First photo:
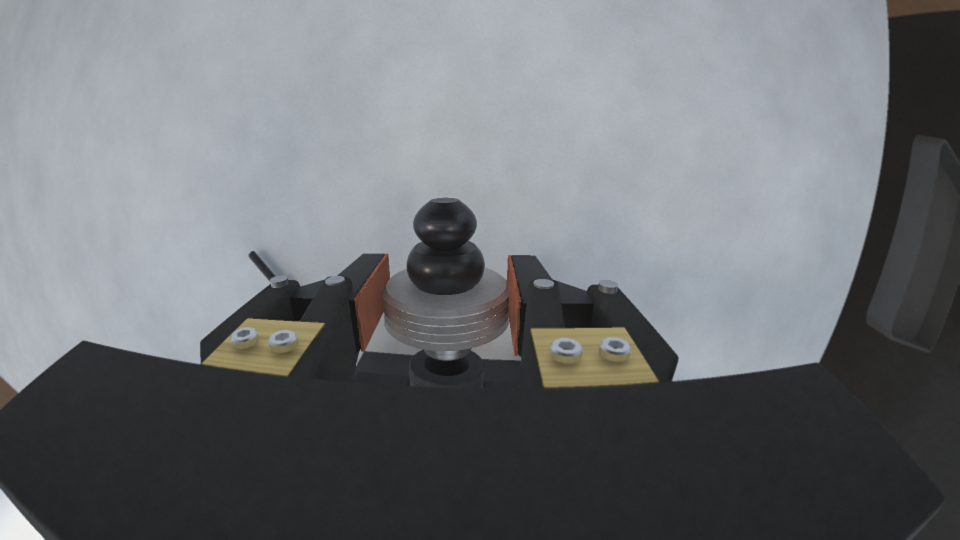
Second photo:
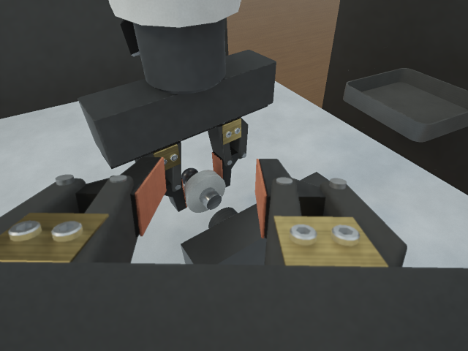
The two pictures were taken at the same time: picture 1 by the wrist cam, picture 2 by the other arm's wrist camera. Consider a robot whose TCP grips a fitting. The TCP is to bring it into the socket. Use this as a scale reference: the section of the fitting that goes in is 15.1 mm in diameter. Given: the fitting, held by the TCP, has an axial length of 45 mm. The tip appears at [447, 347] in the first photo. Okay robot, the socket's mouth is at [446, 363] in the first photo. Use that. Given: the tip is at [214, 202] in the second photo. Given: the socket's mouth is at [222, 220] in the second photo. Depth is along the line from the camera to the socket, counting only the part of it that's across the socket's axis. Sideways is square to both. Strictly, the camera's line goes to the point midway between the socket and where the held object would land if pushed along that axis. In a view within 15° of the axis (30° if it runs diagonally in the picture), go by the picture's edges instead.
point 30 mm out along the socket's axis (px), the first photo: [448, 281]
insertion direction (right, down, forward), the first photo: [-0.05, 0.94, 0.34]
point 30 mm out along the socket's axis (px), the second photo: [203, 198]
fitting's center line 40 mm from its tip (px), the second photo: [189, 175]
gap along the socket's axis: 0.0120 m
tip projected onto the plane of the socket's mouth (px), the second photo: [222, 211]
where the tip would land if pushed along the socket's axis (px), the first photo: [447, 379]

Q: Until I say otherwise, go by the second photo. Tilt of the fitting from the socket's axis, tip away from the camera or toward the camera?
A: away

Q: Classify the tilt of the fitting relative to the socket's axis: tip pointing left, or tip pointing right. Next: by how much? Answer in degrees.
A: right, 1°

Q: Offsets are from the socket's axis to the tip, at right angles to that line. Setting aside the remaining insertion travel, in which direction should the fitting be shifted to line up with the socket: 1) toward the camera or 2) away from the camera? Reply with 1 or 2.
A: 2

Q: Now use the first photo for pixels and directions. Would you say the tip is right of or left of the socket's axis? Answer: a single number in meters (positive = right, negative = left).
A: 0.0002
